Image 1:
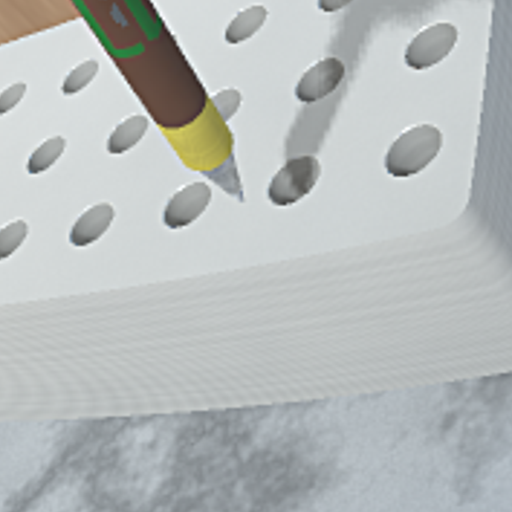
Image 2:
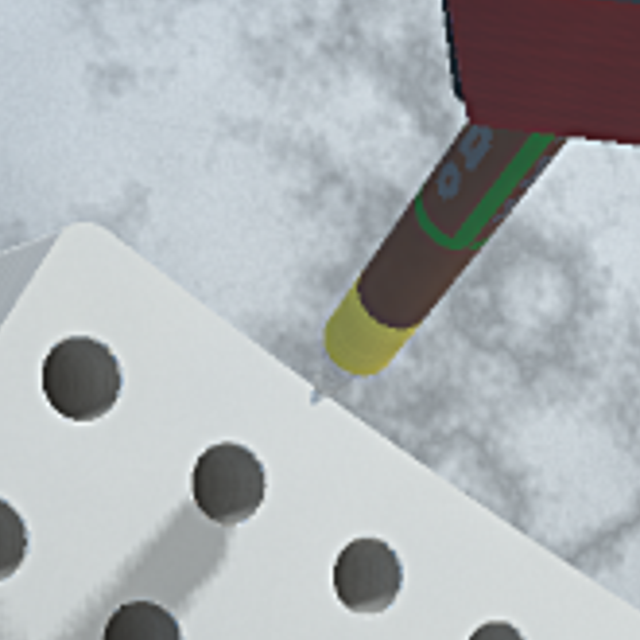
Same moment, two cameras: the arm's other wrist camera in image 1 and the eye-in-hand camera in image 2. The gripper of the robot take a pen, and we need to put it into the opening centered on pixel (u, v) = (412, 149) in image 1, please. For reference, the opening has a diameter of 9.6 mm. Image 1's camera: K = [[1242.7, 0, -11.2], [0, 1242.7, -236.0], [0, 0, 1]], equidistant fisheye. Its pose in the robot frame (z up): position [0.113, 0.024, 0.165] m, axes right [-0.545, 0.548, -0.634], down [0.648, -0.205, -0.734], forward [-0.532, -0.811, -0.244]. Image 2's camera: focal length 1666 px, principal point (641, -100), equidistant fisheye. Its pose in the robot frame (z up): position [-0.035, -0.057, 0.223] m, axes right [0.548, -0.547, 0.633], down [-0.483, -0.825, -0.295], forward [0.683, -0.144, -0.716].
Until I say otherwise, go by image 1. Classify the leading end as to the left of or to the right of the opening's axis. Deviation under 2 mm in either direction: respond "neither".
Left
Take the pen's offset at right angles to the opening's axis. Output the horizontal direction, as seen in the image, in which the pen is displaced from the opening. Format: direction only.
left
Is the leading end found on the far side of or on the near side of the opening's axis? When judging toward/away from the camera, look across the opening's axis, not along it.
Far side
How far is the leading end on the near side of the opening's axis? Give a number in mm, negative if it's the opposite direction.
-5.7
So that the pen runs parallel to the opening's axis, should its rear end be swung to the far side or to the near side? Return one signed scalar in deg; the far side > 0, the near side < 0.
20.5
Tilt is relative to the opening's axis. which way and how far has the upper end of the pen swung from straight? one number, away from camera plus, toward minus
-20.5°
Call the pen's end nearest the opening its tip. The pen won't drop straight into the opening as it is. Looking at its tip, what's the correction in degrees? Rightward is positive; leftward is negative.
+7.0°
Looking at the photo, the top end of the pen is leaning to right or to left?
right
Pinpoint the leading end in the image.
(241, 200)
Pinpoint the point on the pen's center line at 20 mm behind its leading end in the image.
(199, 136)
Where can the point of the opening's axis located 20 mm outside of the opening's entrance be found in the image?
(346, 66)
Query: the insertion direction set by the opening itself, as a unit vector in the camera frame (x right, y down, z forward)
[0.63, 0.73, 0.24]
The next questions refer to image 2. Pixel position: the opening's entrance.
(82, 379)
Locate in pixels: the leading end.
(313, 401)
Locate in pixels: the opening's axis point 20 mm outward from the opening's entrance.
(149, 369)
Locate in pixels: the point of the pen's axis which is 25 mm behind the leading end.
(382, 310)
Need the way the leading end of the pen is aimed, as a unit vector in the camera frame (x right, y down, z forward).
[-0.44, 0.61, 0.66]
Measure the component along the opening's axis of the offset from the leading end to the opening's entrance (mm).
9.9
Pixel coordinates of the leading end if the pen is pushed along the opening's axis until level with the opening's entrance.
(274, 405)
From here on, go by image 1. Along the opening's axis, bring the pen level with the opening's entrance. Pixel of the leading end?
(276, 237)
